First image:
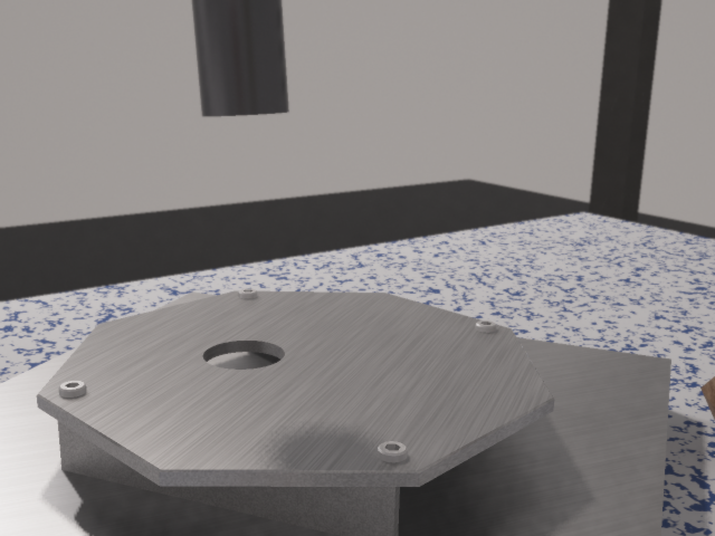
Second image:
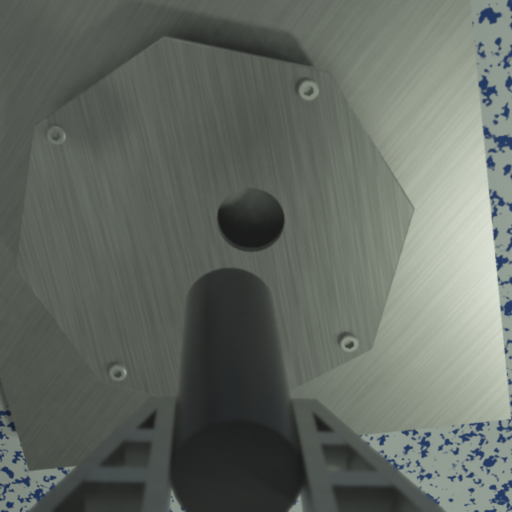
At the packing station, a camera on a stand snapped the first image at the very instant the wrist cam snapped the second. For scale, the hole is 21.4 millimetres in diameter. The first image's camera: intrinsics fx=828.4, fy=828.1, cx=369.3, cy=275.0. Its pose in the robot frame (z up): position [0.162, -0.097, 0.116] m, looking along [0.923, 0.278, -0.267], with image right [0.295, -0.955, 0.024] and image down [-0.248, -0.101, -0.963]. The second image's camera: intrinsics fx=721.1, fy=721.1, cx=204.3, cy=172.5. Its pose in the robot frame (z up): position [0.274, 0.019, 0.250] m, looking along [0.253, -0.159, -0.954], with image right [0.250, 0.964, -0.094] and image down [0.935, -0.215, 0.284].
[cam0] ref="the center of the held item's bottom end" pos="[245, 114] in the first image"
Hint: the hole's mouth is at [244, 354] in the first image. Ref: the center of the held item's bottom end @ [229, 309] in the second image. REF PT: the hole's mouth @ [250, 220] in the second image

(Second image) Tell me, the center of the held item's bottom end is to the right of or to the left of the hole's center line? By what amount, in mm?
2.9 mm left
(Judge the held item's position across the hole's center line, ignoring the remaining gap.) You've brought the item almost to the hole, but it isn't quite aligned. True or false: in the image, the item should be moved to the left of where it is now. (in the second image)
False
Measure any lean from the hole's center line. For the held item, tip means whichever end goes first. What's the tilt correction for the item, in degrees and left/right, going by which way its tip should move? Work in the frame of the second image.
5° right
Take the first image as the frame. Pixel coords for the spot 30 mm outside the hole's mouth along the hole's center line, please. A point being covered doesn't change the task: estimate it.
[242, 243]
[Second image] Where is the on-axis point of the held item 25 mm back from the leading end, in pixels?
[232, 367]
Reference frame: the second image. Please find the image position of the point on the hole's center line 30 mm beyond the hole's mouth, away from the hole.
[246, 258]
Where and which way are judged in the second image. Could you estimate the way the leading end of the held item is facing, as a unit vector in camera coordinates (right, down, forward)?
[0.01, -0.29, 0.96]
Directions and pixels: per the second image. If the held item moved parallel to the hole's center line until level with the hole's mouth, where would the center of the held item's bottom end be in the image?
[241, 216]
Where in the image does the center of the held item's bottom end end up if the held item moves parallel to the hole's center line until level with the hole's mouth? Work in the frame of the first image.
[249, 357]
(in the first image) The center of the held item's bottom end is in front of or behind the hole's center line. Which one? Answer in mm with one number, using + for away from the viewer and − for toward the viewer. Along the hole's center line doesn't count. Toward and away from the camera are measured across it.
-2.7
